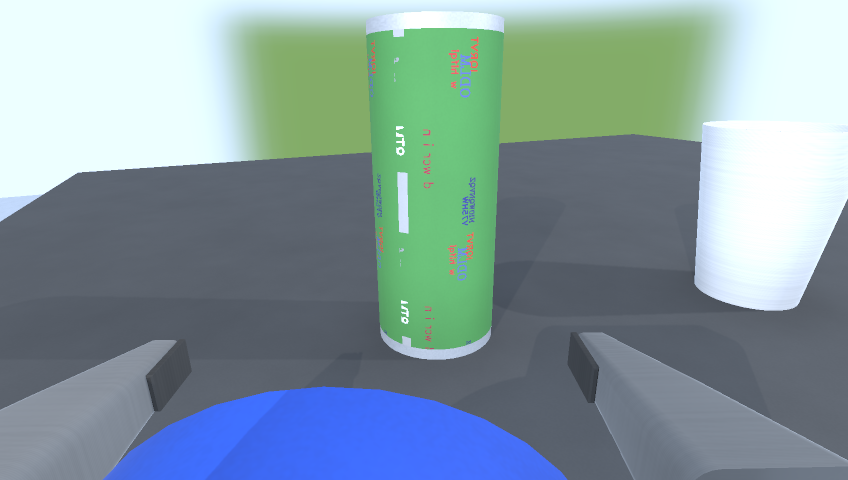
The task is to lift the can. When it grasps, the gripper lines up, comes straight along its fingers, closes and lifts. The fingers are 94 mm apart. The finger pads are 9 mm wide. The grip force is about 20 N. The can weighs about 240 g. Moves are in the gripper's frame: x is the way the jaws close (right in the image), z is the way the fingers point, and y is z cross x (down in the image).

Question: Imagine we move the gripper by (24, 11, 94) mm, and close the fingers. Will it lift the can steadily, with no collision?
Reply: Yes.

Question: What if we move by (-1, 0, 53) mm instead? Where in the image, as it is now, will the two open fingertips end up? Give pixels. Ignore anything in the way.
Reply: (257, 271) and (520, 267)

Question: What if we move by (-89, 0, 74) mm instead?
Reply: (52, 254) and (289, 250)
